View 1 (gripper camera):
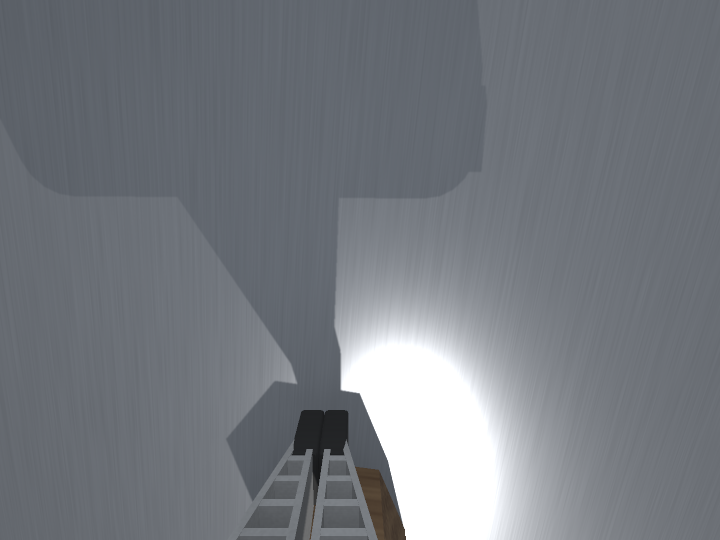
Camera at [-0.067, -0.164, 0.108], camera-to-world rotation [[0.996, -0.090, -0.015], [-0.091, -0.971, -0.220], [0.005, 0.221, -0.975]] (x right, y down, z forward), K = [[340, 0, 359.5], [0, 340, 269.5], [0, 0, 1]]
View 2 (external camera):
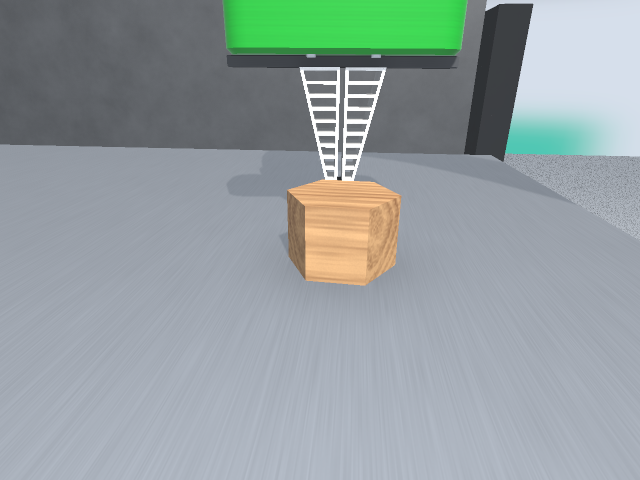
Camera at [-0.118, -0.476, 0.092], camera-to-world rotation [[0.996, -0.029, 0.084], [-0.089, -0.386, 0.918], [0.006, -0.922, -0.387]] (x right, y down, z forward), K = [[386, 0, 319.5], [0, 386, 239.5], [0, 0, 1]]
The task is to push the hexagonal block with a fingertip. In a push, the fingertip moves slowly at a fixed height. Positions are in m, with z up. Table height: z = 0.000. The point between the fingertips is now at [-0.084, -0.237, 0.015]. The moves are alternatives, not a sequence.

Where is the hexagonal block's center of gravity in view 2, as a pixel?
[341, 228]

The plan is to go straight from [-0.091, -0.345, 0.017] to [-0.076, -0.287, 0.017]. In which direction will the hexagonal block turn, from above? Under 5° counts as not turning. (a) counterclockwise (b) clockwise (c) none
a

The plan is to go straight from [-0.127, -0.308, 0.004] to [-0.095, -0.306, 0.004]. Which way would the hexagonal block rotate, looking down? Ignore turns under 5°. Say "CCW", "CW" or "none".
CCW

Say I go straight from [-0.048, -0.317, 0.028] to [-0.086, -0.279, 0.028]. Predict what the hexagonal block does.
It slides, and turns counterclockwise by about 40° (seen from above).

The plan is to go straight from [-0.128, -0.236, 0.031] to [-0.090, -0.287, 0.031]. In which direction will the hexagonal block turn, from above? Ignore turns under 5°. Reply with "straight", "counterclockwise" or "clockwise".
straight

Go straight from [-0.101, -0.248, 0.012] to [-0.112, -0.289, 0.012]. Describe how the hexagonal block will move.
It slides, and turns counterclockwise by about 45° (seen from above).
